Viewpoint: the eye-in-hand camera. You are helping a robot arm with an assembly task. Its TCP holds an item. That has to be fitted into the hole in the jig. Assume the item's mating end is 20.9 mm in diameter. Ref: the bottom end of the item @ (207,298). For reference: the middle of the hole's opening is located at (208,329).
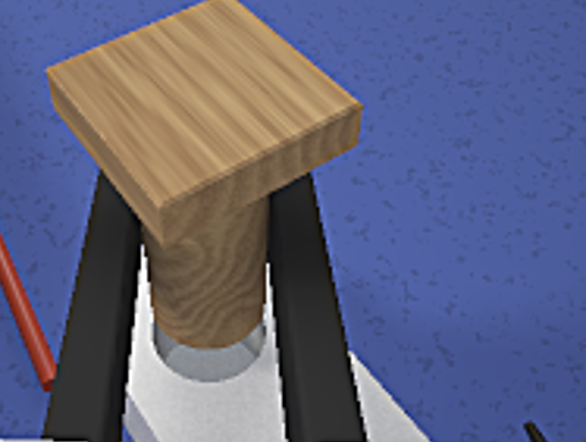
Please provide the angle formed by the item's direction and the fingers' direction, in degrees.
74

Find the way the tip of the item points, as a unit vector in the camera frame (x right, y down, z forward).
[0.05, 0.73, 0.68]

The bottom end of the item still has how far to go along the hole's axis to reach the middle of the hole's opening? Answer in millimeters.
7 mm

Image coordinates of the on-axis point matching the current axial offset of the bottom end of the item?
(207,308)

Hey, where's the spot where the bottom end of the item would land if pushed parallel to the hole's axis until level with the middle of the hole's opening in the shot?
(208,320)

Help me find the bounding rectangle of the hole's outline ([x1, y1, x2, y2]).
[152, 282, 265, 382]

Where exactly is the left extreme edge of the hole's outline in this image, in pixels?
(151,332)

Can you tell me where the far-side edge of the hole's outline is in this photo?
(206,282)

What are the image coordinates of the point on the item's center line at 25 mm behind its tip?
(203,209)

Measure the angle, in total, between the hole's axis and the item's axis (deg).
0
